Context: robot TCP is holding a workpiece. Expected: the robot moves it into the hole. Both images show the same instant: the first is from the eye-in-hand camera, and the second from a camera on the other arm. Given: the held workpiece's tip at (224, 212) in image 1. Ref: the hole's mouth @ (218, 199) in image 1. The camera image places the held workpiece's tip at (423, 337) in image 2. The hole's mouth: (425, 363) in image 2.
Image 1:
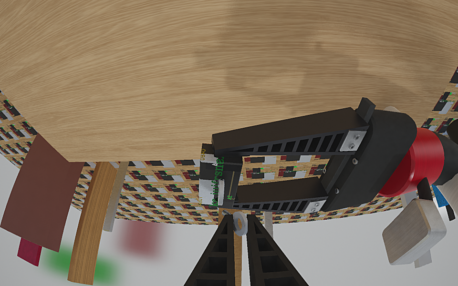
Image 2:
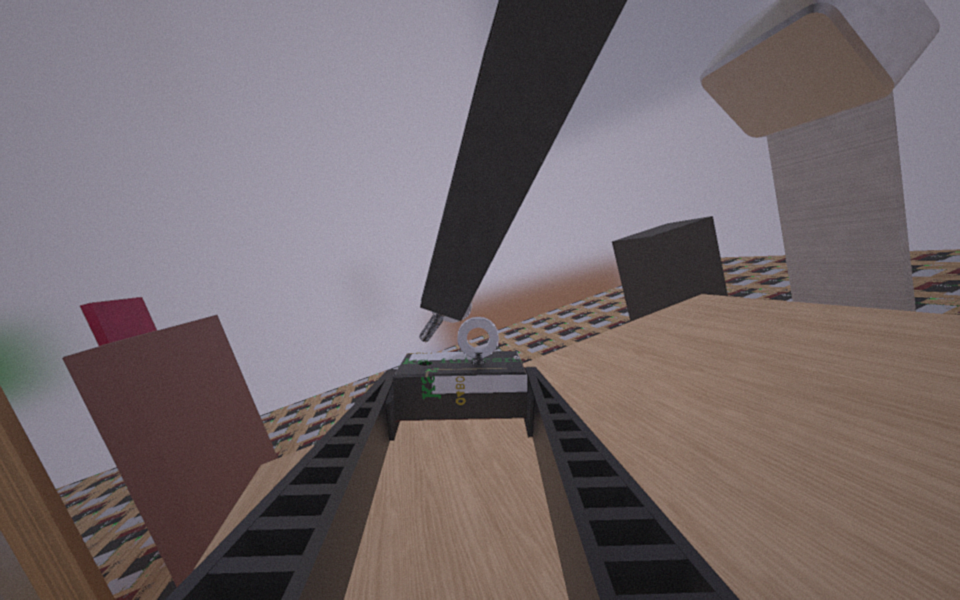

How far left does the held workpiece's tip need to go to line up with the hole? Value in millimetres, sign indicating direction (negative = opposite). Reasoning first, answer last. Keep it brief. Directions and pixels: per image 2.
Leading end at (423, 337), hole at (425, 363)
Gap along the axis ≈ 10.3 mm
Pushed straight in, it lands at (425, 367)
Its miss has a component of 0.8 px left
Scale that way ≈ 2.9 px/mm
Offset = 0.8 / 2.9 = 0.3 mm
So: -0.3

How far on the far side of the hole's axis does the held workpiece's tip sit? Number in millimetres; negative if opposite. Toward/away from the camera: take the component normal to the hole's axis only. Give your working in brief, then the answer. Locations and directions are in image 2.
Image 2: leading end at (423, 337), hole at (425, 363)
Image 1: leading end at (224, 212), hole at (218, 199)
Let g be the gap along the axis, d the offset away from image 2's camera, and s the offset to the right in image 2
s ≈ -0.3 mm
In image 2 it looks 8.5 mm out along the axis: 0.95 g + 0.32 d = 8.5
In image 1 it looks 3.8 mm across the axis (right is positive): -1.0 d - 0.07 s = 3.8
Solving: g = 10.2 mm, d = -3.8 mm
So: -3.8

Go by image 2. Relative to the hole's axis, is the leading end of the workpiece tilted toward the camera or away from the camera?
Away

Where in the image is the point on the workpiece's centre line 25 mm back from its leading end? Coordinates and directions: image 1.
(246, 228)

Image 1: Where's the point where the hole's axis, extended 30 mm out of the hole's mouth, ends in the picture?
(217, 239)

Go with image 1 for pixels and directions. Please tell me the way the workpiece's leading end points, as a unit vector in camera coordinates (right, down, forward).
[-0.50, -0.10, 0.86]

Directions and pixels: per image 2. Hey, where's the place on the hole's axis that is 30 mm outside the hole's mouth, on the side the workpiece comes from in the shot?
(422, 278)

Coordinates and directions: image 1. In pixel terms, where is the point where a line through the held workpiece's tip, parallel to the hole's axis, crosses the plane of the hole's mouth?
(224, 199)
